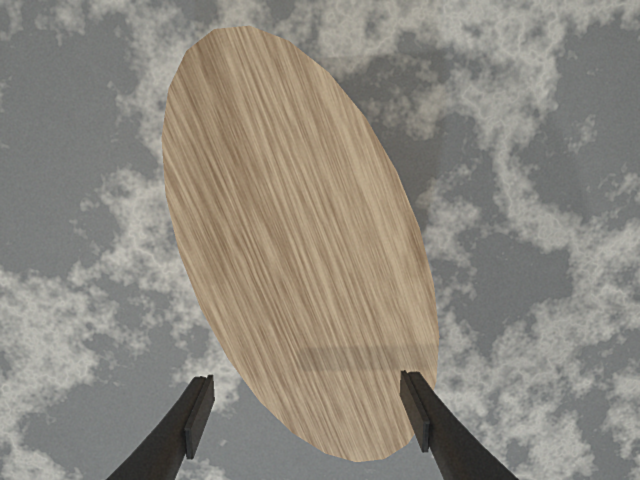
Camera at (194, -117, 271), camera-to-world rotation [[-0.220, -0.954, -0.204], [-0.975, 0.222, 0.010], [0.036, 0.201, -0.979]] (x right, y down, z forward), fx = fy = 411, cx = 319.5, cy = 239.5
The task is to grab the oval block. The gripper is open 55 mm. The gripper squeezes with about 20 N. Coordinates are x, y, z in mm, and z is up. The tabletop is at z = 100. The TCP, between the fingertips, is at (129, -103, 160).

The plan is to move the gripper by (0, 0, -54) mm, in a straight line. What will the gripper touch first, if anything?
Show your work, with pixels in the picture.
Path of the gripper's tip: (307, 384) to (307, 315)
Height above the table: 60 mm to 6 mm
After 16 mm, a finger hits the oval block at (392, 367).
Answer: The oval block

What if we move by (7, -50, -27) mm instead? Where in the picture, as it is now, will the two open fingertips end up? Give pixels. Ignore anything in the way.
(363, 297) and (516, 295)

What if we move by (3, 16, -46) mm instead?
(198, 325) and (335, 323)

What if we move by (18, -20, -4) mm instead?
(268, 311) and (451, 308)

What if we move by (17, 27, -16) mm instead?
(129, 334) and (299, 330)

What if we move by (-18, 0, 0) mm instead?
(230, 440) and (410, 435)

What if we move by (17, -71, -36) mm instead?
(408, 251) and (554, 249)

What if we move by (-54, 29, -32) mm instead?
(197, 478) and (334, 473)
